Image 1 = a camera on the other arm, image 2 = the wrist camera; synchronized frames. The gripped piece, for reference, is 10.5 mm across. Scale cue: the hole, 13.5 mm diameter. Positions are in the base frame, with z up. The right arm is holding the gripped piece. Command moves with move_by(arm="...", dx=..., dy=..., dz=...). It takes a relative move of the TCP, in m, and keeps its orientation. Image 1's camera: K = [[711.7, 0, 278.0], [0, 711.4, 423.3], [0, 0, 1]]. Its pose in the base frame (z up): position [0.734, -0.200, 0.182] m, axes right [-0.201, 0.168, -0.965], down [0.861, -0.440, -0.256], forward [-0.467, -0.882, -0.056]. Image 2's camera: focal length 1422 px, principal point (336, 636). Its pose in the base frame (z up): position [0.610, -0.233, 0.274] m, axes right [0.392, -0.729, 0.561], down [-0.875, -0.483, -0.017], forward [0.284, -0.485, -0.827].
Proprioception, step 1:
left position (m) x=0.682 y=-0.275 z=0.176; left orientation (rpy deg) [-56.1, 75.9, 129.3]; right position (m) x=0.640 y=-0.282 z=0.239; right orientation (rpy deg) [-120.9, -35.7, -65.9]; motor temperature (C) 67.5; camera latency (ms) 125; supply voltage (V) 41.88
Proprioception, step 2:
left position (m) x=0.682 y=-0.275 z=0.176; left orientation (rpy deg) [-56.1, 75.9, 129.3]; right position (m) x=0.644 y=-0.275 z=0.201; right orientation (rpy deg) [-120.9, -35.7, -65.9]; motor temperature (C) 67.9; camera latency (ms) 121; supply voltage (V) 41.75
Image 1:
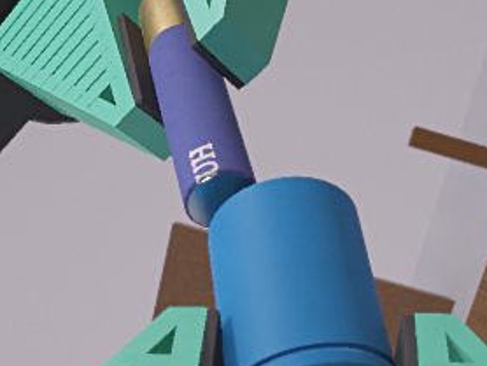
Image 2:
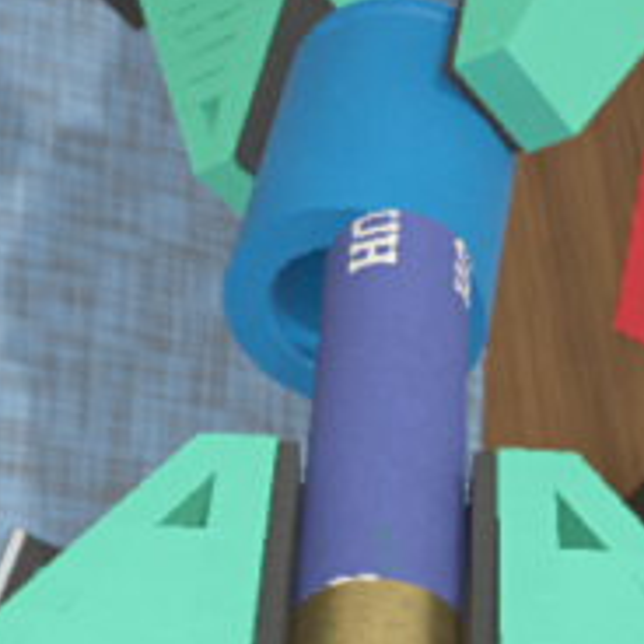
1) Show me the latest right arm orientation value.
[-120.9, -35.7, -65.9]
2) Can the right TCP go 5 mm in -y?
move_by(arm="right", dx=0.000, dy=-0.005, dz=0.000)
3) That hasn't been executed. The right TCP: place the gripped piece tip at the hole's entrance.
move_by(arm="right", dx=0.000, dy=-0.003, dz=-0.009)
